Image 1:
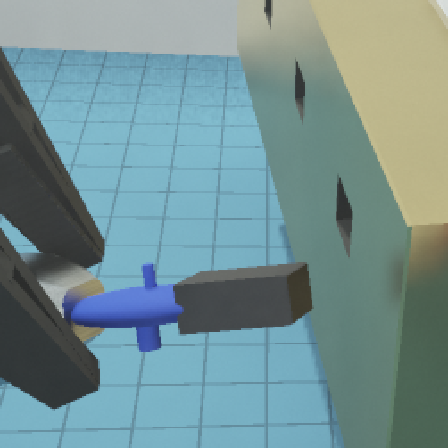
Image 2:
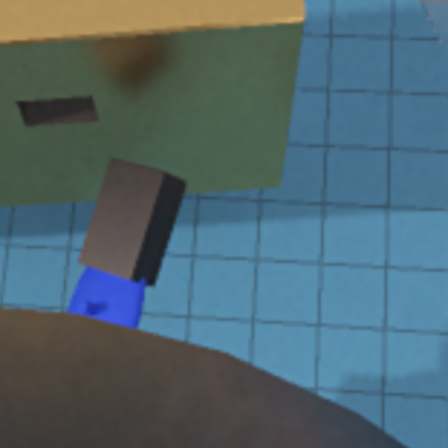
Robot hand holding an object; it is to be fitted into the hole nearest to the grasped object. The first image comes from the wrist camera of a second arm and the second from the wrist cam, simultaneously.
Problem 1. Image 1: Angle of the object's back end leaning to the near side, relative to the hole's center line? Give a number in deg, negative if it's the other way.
-27
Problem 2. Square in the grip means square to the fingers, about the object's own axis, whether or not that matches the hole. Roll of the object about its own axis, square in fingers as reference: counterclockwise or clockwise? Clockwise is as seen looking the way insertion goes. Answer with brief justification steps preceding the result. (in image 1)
Across its tip, its midline runs from [297, 269] to [303, 315]
Square in the fingers, that would run from [293, 276] to [306, 309]
So it's rolled about 34° counterclockwise
=> Counterclockwise
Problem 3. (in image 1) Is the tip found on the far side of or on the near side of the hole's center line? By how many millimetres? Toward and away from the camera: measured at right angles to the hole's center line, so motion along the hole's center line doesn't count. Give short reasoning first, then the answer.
Image 1: tip at [300, 292], hole at [343, 215]
Image 2: tip at [149, 169], hole at [58, 112]
Let g be the gap along the axis, d the offset away from image 1's camera, and s the offset downward in image 1
s ≈ 12.2 mm
In image 1 it looks 7.5 mm out along the axis: 0.98 g + 0.19 d - 0.01 s = 7.5
In image 2 it looks 15.1 mm across the axis (right is positive): -0.74 d + 0.67 s = 15.1
Solving: g = 9.6 mm, d = -9.4 mm
=> Near side, 9.4 mm
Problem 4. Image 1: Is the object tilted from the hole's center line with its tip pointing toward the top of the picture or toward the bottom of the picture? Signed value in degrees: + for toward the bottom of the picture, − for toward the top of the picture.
-1
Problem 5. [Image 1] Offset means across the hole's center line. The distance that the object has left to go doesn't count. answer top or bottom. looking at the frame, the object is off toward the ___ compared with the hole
bottom
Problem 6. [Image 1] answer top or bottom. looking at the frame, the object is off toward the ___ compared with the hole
bottom
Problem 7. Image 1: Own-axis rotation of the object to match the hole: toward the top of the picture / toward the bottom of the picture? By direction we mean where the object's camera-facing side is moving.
Down
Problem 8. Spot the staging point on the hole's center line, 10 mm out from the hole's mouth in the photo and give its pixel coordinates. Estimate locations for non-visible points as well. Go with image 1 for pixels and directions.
[285, 219]
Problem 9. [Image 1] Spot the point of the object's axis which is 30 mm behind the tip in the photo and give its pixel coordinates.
[125, 307]
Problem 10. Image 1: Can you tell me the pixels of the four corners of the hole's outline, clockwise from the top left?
[338, 174], [352, 212], [349, 258], [335, 219]
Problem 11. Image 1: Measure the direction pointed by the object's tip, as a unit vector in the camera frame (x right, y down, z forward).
[0.98, -0.10, -0.15]
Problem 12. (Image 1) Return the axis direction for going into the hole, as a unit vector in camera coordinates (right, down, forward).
[0.95, -0.04, 0.32]
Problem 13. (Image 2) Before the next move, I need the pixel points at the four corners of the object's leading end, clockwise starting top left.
[112, 157], [164, 170], [186, 181], [135, 168]
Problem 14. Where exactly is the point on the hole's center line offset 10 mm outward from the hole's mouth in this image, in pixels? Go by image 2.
[59, 167]
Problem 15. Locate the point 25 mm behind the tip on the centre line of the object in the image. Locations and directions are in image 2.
[104, 311]
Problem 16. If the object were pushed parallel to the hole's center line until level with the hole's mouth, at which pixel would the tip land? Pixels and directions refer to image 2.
[146, 118]
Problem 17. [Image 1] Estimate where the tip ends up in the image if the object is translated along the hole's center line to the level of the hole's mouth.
[358, 288]
